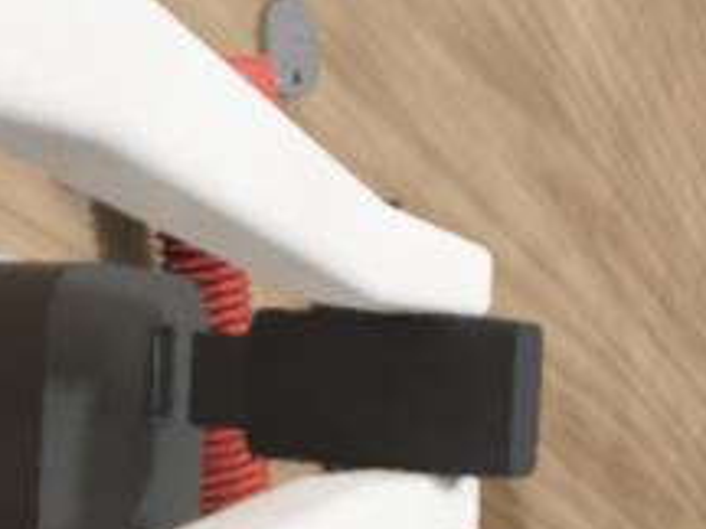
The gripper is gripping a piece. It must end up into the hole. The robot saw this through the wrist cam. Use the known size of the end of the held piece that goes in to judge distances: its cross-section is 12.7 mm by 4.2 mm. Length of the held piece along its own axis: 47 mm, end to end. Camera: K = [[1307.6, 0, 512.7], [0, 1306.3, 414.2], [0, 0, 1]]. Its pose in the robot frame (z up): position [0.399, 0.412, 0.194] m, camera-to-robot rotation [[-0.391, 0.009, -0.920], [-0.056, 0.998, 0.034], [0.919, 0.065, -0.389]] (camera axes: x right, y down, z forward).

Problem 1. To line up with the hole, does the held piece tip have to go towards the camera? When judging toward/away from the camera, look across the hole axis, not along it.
No
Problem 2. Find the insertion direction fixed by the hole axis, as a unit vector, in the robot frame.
[0.00, 0.00, -1.00]
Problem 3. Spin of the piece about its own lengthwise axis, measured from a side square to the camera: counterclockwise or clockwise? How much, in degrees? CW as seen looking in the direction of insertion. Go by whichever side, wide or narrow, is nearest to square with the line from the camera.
1° counterclockwise
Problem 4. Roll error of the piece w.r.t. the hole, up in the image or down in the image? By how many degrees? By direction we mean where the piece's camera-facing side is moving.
0°
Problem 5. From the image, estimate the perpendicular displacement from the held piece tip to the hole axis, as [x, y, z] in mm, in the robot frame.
[-2.0, -0.4, 0.0]
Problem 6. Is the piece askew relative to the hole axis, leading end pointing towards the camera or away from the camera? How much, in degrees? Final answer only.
0°
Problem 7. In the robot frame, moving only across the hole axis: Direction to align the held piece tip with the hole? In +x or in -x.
-x
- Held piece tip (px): [198, 378]
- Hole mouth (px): [161, 372]
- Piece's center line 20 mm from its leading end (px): [328, 387]
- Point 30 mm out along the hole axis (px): [353, 385]
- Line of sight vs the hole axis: 52°
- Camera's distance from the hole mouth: 18.4 cm
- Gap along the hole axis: 7.6 mm
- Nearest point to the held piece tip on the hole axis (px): [207, 375]
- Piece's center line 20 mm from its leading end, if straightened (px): [328, 387]
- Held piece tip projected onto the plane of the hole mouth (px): [151, 375]
